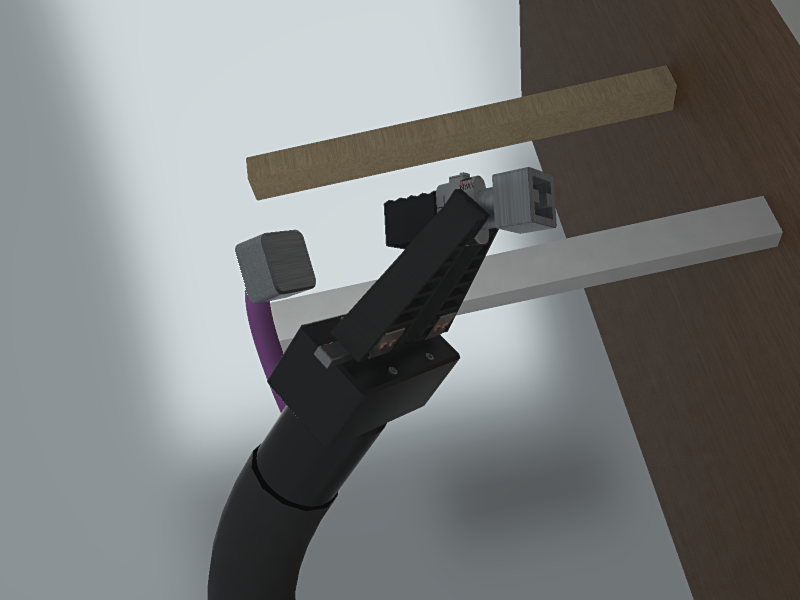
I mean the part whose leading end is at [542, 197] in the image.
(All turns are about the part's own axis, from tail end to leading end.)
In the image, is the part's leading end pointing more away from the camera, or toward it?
Toward
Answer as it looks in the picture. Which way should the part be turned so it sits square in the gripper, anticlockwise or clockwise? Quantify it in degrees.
11° anticlockwise
